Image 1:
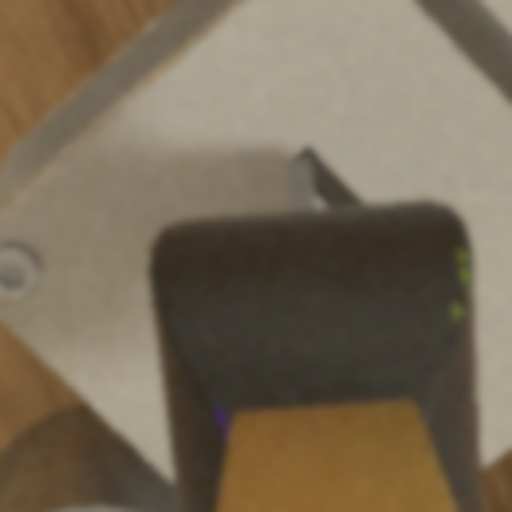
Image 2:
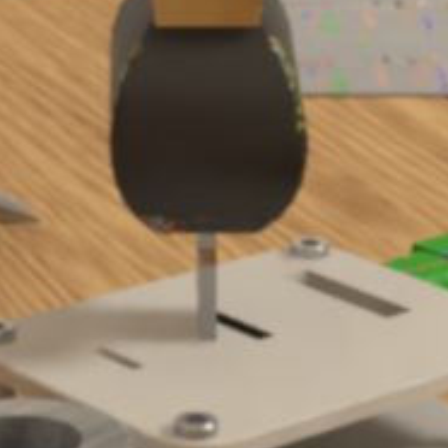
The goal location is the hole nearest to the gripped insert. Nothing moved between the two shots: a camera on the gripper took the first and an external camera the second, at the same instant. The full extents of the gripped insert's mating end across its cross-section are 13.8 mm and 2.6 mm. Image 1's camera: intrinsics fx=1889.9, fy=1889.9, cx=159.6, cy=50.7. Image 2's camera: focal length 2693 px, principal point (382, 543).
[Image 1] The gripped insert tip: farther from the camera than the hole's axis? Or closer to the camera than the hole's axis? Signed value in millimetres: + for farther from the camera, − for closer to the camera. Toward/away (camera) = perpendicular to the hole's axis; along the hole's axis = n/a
0.4

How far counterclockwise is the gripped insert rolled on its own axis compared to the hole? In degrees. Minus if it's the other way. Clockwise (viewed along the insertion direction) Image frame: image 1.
-37

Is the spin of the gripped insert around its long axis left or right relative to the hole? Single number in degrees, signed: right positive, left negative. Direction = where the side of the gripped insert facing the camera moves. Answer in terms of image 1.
37

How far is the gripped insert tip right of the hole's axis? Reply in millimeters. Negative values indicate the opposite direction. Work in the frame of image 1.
-4.3

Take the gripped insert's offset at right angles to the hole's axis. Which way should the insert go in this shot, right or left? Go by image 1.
It should go right.

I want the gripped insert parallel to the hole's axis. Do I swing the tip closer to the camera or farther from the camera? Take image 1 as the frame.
farther

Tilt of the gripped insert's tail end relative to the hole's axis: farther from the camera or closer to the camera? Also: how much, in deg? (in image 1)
farther, 7°

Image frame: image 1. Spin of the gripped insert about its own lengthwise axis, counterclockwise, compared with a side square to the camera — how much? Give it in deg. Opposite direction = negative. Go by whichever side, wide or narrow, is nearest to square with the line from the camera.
-1
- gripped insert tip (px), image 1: (302, 214)
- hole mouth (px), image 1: (343, 201)
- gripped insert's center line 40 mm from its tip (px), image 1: (325, 453)
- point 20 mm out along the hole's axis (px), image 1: (356, 285)
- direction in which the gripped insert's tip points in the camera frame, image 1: [0.02, -0.43, 0.90]
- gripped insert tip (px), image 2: (206, 320)
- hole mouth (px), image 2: (235, 324)
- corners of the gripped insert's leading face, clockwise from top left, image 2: (197, 301), (213, 301), (216, 341), (200, 341)
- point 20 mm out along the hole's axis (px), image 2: (235, 195)
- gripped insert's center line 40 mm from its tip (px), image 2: (205, 66)
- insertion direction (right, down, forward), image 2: [-0.02, 0.91, 0.42]
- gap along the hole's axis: 0.9 mm
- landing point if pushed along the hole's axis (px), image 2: (207, 326)
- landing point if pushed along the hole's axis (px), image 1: (302, 210)

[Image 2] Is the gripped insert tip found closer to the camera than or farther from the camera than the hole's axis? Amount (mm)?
closer, 0.8 mm
